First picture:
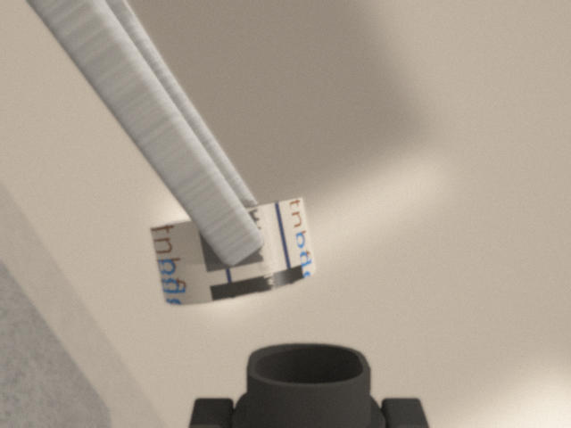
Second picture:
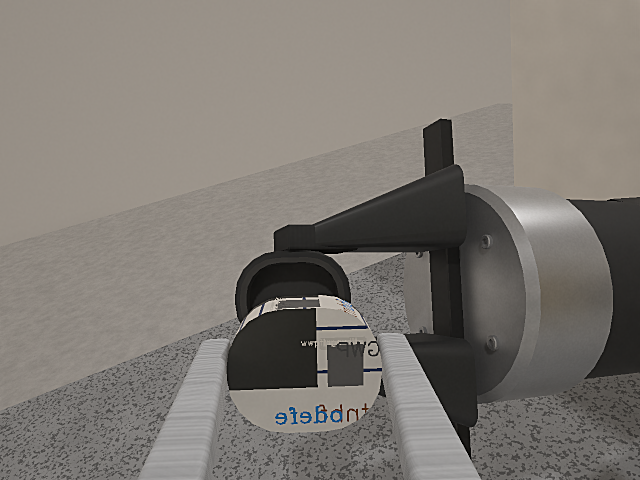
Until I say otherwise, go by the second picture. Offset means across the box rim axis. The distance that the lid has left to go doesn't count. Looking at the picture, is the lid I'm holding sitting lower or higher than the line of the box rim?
lower
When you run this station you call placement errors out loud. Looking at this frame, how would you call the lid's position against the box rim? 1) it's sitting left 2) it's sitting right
2
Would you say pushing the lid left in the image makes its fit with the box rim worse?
No
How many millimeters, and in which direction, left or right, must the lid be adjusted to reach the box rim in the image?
3.5 mm, left
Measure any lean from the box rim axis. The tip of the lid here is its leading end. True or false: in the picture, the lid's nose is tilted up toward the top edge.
True
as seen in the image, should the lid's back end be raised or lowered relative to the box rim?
it should be raised.
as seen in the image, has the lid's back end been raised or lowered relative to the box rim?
it's been lowered.
